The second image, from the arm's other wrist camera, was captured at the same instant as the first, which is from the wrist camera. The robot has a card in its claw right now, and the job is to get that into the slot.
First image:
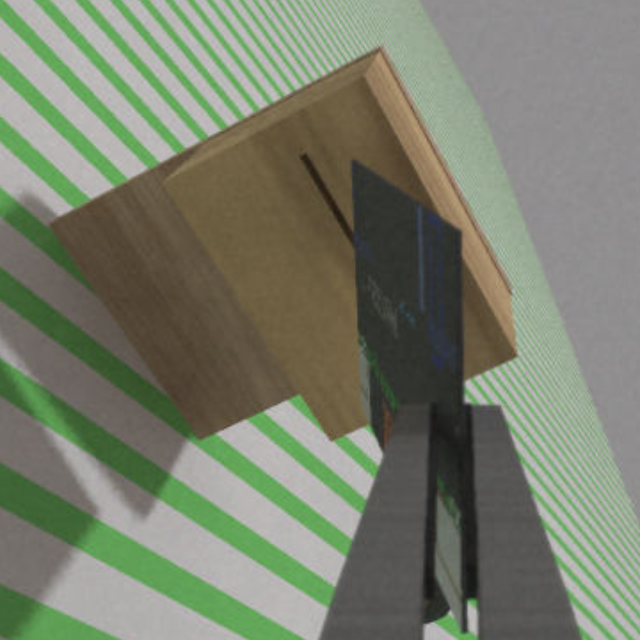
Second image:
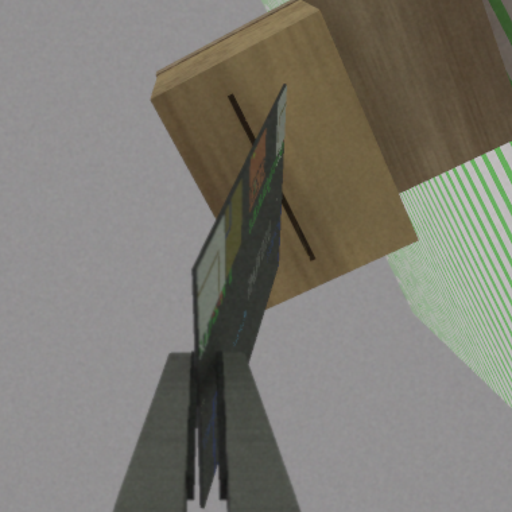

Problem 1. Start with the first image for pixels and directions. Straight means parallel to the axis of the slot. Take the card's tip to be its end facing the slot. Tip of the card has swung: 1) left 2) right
1
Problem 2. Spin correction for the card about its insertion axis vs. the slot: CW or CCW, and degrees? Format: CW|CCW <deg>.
CCW 27
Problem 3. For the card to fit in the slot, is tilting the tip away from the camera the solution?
No
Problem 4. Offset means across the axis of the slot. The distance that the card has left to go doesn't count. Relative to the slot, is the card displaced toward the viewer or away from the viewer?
Away from the viewer
